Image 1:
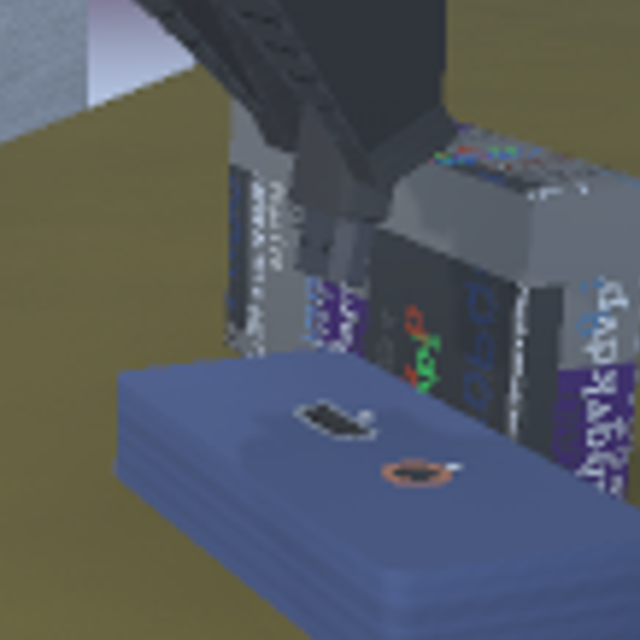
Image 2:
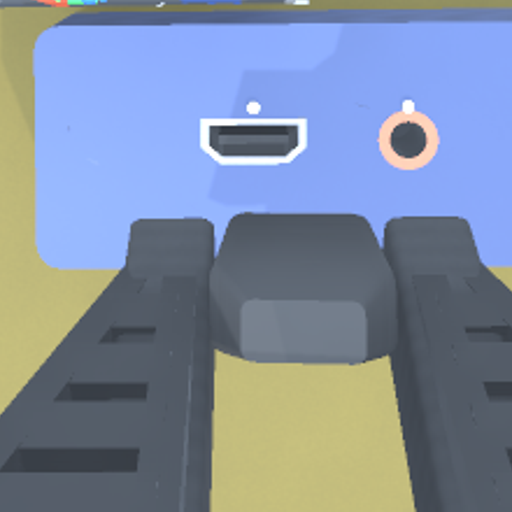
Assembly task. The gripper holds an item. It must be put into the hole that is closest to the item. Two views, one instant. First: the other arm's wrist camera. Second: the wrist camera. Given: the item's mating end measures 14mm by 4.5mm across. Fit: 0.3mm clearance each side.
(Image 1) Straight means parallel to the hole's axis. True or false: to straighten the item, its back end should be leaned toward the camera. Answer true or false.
true
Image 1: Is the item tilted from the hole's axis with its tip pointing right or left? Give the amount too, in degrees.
8° left
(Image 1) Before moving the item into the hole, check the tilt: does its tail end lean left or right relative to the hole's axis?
Right
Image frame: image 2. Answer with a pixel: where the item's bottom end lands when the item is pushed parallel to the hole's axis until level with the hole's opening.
(288, 170)
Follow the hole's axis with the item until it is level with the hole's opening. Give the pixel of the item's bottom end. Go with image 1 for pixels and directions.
(318, 436)
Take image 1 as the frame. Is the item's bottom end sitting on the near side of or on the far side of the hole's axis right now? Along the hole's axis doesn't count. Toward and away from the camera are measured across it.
Near side
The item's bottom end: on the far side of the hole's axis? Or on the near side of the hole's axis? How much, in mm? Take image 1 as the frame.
7.1 mm to the near side
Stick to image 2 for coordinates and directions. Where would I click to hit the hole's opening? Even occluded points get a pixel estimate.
(253, 140)
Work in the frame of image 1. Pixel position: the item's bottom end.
(324, 277)
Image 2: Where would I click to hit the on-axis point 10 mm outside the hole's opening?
(254, 161)
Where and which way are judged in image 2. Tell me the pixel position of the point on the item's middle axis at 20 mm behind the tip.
(300, 274)
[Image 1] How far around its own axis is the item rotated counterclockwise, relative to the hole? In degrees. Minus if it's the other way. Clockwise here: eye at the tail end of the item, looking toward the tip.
0
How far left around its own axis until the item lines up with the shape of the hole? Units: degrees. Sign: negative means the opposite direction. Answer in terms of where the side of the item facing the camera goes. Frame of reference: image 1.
0
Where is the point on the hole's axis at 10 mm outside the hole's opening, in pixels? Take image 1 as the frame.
(334, 353)
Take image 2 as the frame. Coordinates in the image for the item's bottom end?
(298, 230)
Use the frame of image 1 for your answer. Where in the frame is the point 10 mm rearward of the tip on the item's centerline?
(337, 204)
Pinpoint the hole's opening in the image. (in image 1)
(332, 421)
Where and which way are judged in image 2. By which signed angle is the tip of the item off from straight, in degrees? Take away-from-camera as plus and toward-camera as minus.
+11°
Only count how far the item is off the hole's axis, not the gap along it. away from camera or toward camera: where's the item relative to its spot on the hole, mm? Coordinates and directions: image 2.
away from camera, 5.3 mm
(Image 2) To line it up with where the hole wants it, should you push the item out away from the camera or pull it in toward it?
Pull in
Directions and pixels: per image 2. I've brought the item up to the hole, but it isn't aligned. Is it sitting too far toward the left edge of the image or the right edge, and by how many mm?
The right edge, 5.1 mm
